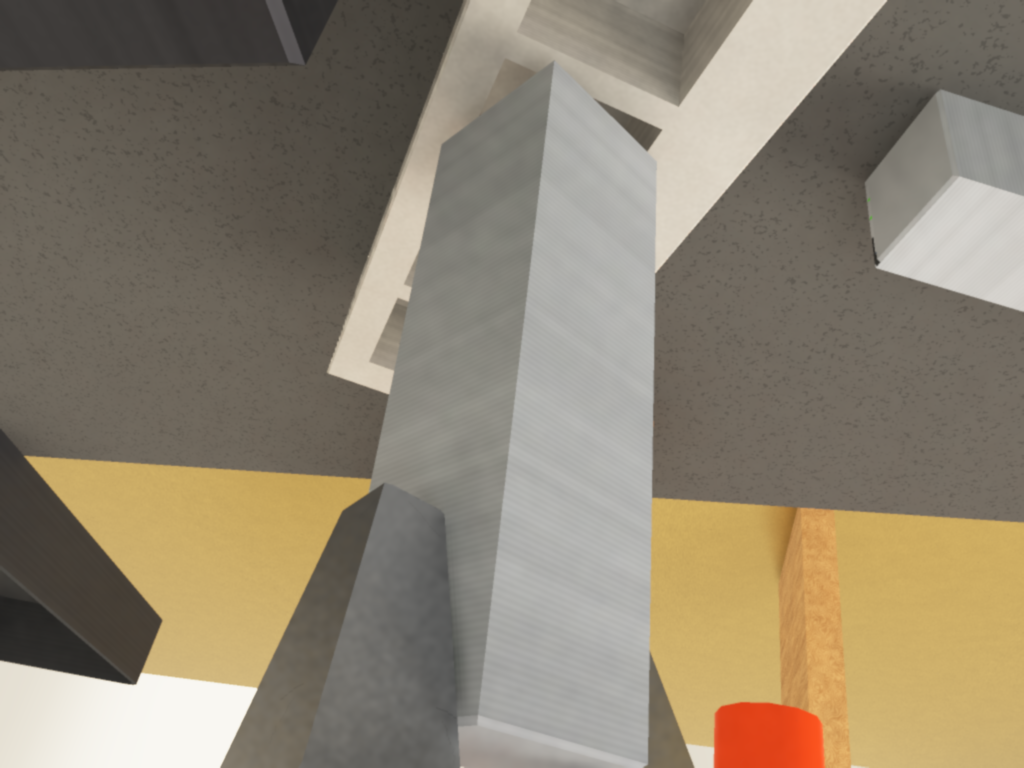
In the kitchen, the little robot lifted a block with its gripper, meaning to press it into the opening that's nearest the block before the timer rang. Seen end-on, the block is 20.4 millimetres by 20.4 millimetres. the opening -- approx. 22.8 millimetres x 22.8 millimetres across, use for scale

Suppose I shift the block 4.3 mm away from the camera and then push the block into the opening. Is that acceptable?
Not yet. Swing the block's back end 4° left and 3° towards the camera, pivoting on its leading end. Turn it 24° counterclockwise, as seen from its back end. Then make that move, and push it straight in.

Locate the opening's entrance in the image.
(550, 156)

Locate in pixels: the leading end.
(548, 149)

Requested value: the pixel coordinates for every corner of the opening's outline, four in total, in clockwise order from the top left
(505, 58), (662, 129), (587, 236), (450, 180)

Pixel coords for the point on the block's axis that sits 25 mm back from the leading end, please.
(532, 297)

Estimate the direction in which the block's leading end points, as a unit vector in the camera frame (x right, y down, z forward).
[0.10, -0.85, 0.52]

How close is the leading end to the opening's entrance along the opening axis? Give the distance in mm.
3.9 mm

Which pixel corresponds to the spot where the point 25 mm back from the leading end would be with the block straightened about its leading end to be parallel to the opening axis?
(520, 288)

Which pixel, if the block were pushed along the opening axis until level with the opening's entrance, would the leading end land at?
(552, 131)

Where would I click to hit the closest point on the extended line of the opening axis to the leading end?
(546, 174)
